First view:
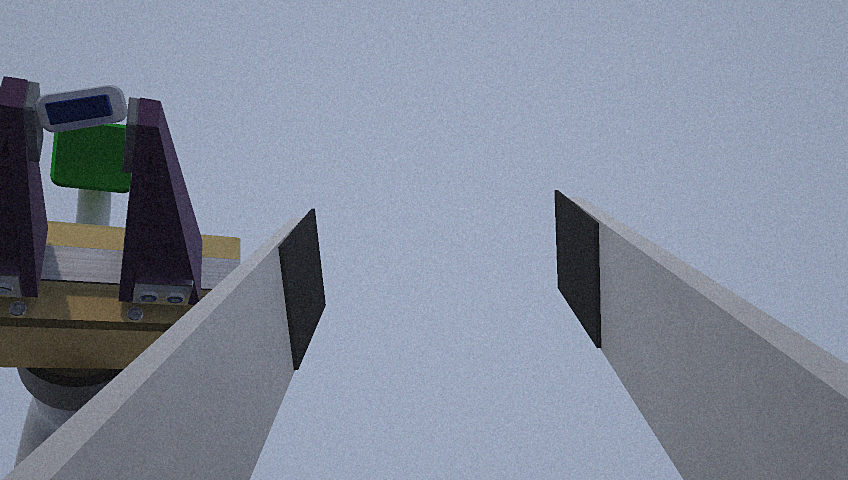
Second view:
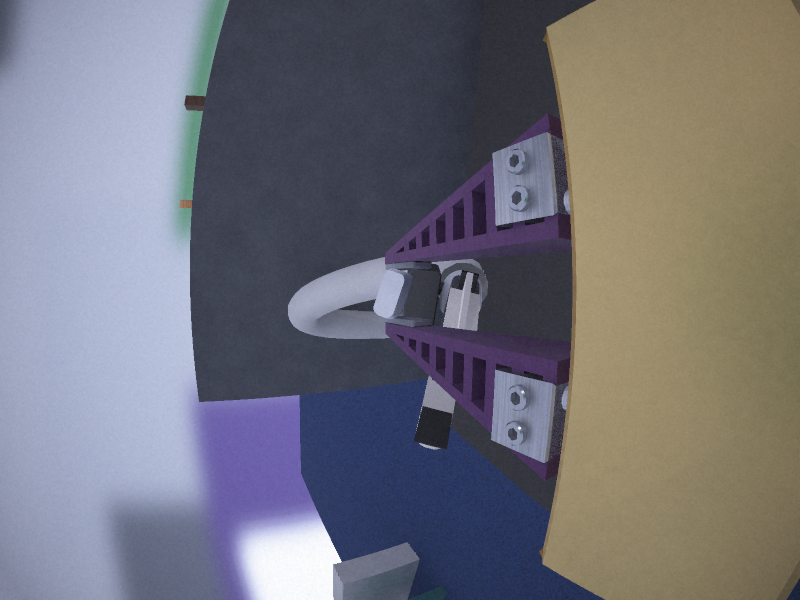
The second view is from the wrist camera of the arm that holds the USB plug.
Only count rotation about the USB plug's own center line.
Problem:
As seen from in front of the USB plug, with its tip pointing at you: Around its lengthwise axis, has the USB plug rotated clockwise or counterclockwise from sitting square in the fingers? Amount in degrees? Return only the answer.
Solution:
counterclockwise, 19 degrees

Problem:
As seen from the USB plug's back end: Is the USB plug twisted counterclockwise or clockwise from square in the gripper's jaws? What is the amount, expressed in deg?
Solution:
clockwise, 19 degrees
